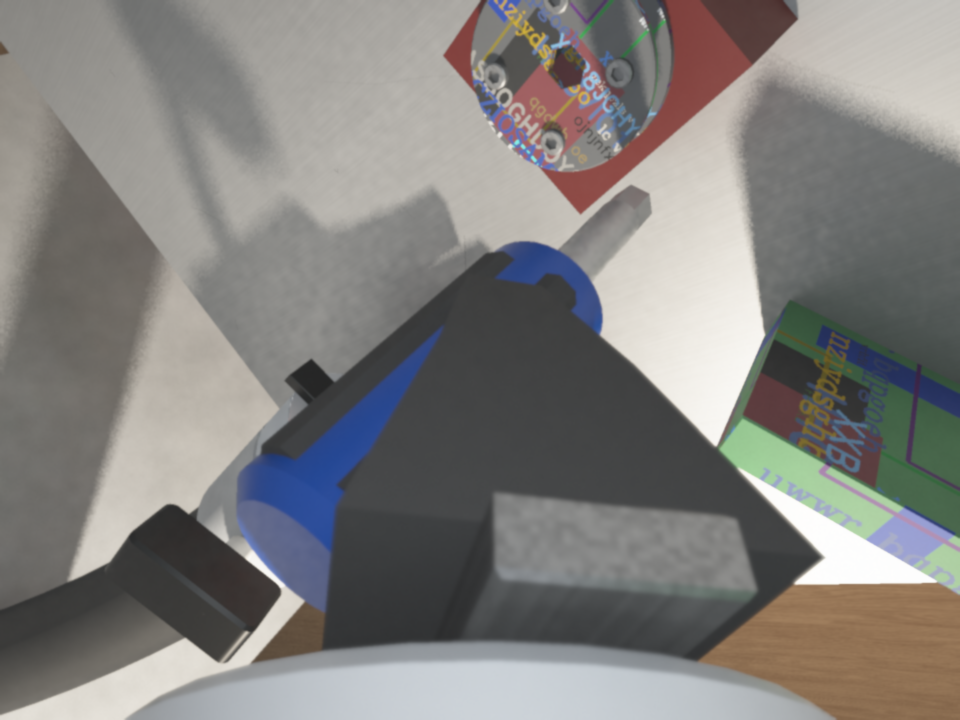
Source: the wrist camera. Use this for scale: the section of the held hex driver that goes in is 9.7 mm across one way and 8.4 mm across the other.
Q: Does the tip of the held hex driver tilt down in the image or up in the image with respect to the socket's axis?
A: Up
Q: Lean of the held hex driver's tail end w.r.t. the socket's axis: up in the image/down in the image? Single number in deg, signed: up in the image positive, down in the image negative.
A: -1.6
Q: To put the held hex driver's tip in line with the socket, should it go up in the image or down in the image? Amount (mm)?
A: Up, 25 mm
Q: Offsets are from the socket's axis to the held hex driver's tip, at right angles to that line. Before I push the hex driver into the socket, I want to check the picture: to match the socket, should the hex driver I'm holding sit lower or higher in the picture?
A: higher
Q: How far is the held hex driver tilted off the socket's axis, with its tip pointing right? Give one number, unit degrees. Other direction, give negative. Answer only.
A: +1.2
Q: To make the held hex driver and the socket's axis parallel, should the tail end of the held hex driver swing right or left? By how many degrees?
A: Right, 1.2°
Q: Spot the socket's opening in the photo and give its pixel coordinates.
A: (566, 67)
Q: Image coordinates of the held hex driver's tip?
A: (634, 203)
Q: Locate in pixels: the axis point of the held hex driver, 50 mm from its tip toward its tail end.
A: (534, 308)
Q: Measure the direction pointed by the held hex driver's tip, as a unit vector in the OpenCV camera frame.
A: [0.52, -0.55, 0.65]
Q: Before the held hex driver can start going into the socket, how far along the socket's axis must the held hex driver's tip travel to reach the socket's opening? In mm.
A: 9 mm
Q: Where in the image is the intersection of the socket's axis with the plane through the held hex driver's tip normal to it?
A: (550, 76)
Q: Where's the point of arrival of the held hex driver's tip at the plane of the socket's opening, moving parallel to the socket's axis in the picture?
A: (647, 189)
